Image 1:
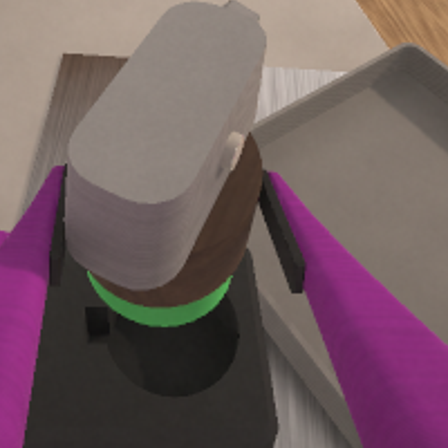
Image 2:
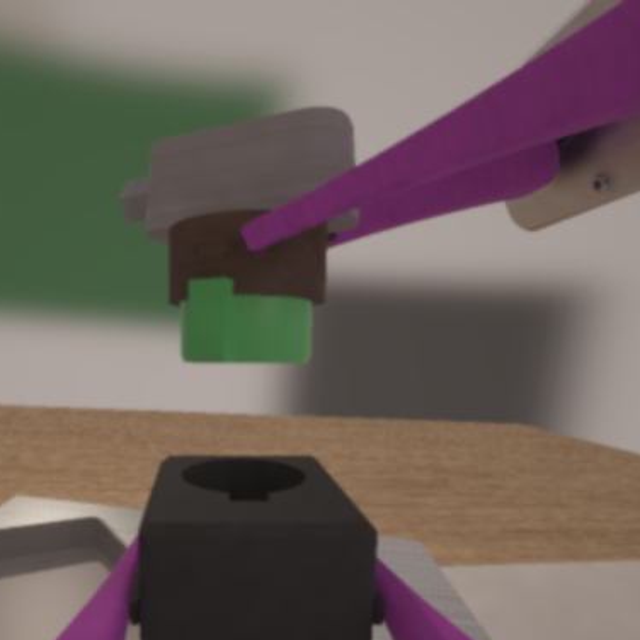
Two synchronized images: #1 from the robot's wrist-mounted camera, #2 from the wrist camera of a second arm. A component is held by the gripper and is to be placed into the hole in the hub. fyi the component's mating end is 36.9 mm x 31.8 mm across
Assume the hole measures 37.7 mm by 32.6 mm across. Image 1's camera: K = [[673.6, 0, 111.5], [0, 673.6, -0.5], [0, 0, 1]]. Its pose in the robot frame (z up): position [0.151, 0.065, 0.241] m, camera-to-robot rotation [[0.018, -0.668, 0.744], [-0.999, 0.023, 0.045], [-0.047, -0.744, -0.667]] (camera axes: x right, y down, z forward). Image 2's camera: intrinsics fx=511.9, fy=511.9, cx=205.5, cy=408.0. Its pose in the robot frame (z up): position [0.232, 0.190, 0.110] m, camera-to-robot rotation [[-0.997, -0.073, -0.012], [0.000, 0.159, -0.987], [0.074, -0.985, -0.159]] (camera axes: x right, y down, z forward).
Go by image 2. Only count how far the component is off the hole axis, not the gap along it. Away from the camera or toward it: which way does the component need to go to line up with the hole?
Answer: away
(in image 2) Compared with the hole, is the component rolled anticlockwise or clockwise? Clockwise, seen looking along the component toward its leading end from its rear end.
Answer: Clockwise
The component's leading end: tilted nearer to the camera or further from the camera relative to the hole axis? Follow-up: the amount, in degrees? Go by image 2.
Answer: 3.2° nearer
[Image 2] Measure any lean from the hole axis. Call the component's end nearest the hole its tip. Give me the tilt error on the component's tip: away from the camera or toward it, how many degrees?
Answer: Toward the camera, 3.2°
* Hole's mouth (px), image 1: (171, 325)
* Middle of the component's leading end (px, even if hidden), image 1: (158, 257)
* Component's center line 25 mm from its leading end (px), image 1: (165, 186)
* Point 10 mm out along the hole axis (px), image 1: (171, 303)
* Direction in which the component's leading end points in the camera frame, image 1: [-0.02, 0.79, 0.62]
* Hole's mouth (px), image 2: (243, 474)
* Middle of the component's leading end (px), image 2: (244, 362)
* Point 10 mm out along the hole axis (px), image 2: (243, 436)
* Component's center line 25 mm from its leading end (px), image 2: (246, 259)
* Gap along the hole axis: 2.9 cm
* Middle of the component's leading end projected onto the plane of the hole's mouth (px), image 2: (243, 477)
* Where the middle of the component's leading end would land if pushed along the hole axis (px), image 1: (157, 324)
